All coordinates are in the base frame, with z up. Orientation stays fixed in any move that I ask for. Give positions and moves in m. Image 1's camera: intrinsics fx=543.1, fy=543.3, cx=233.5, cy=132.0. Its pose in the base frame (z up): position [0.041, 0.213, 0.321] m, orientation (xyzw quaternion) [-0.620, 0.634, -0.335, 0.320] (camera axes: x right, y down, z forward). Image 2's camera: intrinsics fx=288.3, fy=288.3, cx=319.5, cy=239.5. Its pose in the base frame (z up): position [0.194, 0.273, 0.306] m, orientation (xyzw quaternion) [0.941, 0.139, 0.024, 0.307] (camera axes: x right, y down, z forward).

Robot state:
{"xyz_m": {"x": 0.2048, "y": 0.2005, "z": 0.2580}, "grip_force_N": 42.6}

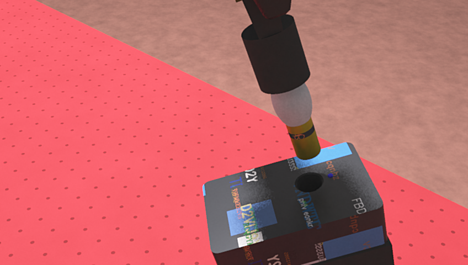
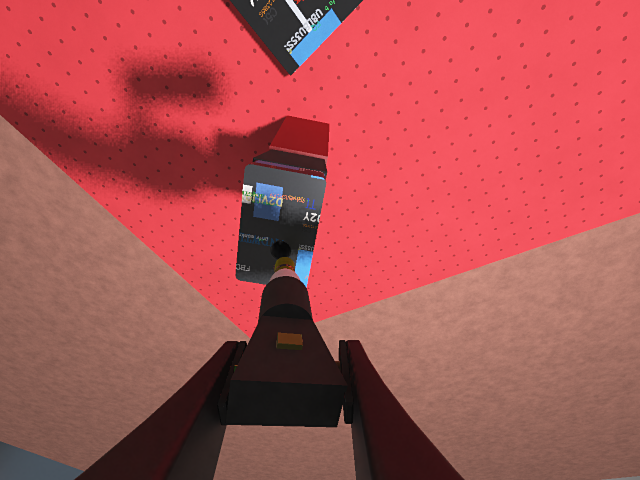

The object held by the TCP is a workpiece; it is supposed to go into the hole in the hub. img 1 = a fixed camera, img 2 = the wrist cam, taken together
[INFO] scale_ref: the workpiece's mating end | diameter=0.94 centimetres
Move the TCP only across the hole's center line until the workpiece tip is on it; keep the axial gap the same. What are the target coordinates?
{"x": 0.2010, "y": 0.2026, "z": 0.2573}
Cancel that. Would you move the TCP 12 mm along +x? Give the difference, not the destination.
{"x": 0.0120, "y": 0.0000, "z": 0.0000}
